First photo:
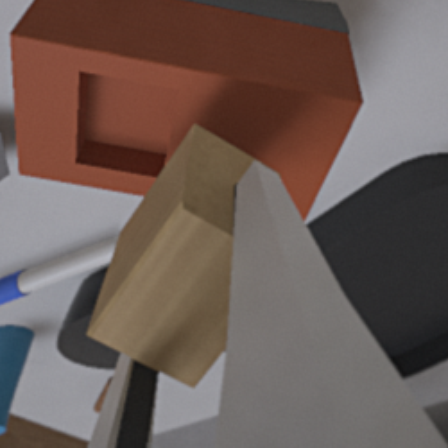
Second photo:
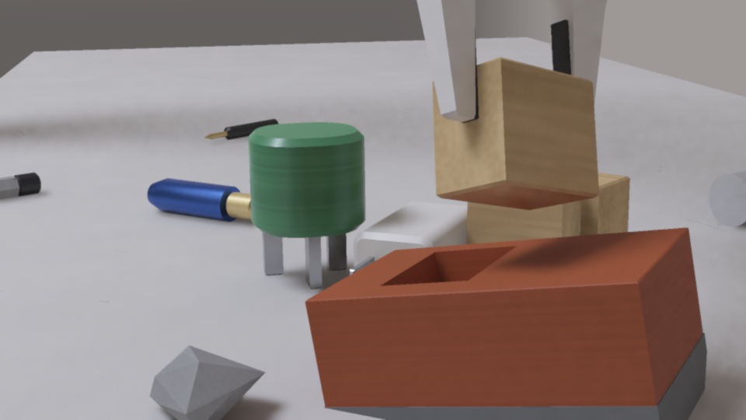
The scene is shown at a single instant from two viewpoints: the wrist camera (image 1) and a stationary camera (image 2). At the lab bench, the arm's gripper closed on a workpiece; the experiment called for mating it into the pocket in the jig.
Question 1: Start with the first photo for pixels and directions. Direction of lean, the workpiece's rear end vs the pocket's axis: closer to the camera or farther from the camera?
closer
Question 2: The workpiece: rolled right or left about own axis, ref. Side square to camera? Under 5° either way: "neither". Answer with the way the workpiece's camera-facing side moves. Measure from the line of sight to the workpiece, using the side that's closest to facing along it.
right
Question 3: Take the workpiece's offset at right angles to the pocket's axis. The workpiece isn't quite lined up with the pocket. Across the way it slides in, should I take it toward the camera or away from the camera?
toward
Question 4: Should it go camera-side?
Yes.
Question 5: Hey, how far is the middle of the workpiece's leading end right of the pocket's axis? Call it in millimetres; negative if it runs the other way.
21.1
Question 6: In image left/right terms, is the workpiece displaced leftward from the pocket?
No
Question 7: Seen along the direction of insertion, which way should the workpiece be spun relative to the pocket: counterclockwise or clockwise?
It should be spun counterclockwise.
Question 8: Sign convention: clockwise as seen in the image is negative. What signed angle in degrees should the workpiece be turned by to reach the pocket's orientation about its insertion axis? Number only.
21
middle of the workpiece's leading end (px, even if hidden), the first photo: [199, 200]
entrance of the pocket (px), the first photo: [123, 129]
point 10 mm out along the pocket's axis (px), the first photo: [113, 161]
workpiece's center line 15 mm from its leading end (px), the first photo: [194, 246]
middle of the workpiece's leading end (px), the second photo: [518, 198]
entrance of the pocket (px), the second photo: [450, 265]
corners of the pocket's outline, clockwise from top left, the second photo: [379, 286], [435, 252], [517, 245], [468, 280]
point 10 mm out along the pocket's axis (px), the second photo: [443, 226]
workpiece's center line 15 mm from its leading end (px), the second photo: [515, 136]
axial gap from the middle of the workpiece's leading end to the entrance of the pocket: 15.5 mm
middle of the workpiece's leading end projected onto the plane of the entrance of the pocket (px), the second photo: [528, 261]
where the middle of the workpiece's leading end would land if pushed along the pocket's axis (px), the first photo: [206, 148]
